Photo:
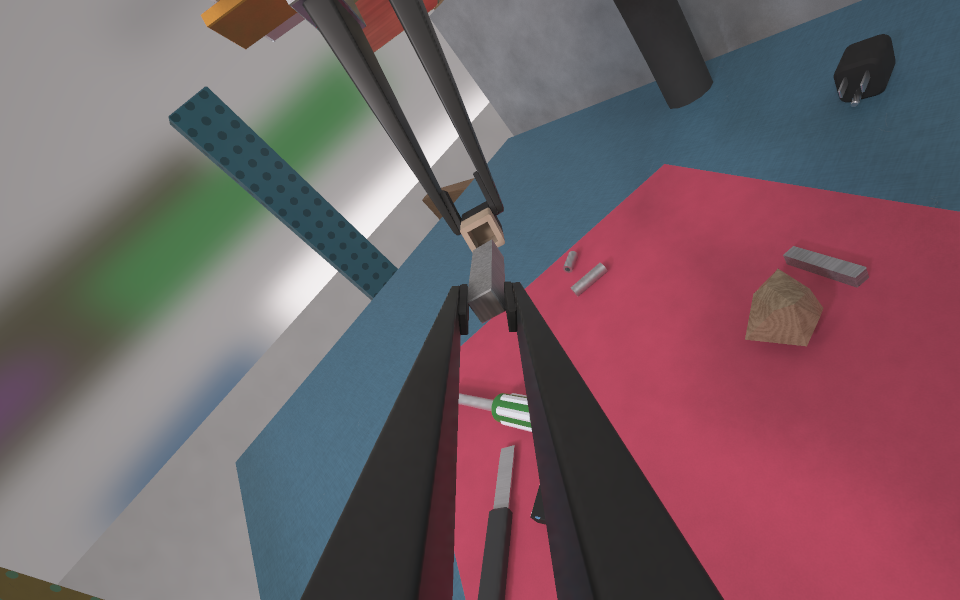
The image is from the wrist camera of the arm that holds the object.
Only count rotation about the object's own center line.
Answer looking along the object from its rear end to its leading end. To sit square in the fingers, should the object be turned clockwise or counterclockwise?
Clockwise
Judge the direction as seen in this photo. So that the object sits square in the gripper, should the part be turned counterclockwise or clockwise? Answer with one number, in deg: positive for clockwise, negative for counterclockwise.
29
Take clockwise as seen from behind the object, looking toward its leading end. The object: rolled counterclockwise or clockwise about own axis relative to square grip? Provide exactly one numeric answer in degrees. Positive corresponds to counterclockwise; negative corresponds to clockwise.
29
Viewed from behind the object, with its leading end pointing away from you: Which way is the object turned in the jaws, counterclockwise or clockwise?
Counterclockwise
